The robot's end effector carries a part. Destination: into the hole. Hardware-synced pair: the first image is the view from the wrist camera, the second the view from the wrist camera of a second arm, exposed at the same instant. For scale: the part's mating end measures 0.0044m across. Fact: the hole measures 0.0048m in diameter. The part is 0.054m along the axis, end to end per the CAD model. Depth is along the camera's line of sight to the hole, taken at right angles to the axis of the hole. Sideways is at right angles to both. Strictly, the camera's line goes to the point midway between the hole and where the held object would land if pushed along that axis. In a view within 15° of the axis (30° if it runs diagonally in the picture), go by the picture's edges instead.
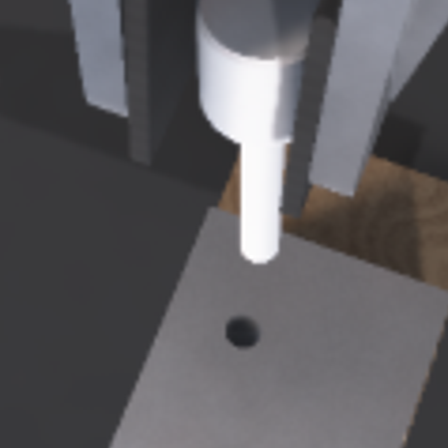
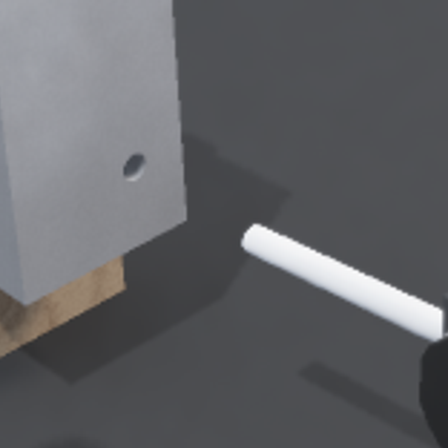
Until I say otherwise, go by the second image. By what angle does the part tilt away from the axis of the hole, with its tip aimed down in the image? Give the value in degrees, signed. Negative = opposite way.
2

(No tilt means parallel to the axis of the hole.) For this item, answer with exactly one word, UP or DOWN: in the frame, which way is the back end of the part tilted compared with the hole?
UP

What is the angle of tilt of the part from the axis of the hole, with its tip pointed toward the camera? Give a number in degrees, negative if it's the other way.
2

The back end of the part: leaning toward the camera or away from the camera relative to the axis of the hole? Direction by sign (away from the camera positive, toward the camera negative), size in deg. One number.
2

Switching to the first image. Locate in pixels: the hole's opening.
[243, 331]

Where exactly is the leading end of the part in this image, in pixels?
[260, 244]

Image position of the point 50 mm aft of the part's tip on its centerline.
[265, 24]

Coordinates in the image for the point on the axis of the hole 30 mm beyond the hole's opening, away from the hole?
[256, 248]

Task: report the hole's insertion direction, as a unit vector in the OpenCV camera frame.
[0.00, 0.42, 0.91]

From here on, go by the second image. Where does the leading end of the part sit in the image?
[253, 238]

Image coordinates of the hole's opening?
[134, 167]

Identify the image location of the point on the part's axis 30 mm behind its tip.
[415, 316]

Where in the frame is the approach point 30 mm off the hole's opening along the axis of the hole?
[266, 236]

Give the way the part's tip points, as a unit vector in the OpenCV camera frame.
[-0.64, -0.29, 0.71]

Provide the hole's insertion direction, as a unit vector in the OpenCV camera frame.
[-0.60, -0.31, 0.73]

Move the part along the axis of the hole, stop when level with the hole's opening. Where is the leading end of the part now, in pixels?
[135, 176]

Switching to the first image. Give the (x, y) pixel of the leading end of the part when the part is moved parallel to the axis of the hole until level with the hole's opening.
[248, 318]
